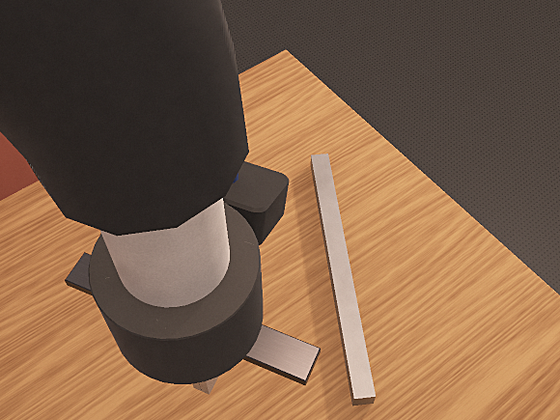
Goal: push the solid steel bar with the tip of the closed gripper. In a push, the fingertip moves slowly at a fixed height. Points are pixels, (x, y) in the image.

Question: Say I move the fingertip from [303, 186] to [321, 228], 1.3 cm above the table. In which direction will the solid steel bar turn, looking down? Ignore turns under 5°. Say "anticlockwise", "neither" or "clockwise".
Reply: neither
